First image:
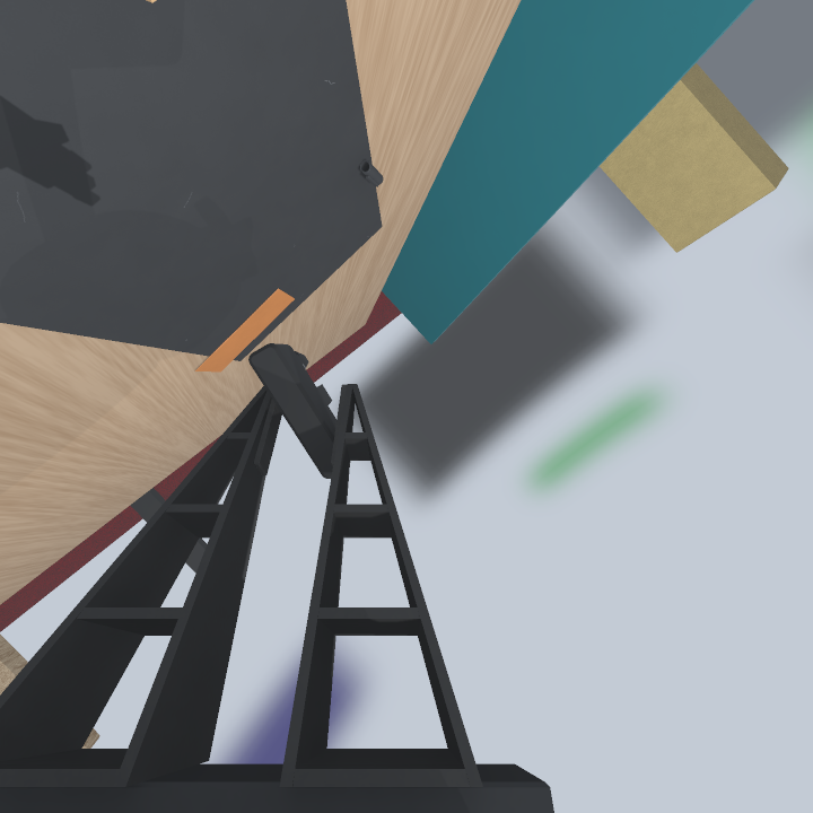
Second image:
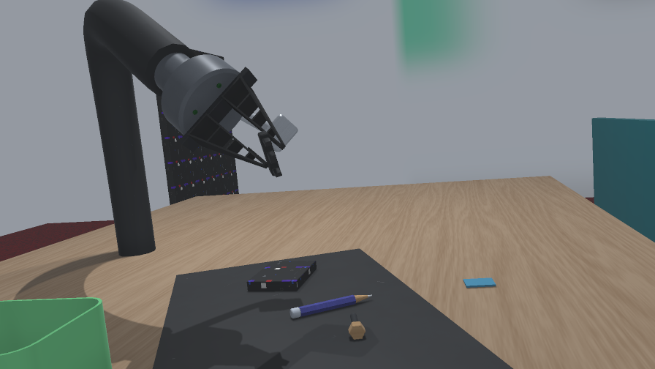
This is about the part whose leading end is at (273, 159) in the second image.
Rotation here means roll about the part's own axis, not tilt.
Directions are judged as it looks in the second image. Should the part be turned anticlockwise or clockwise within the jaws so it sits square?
Anticlockwise

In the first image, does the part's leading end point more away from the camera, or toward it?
Away

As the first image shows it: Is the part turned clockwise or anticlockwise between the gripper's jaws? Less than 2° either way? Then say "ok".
Anticlockwise
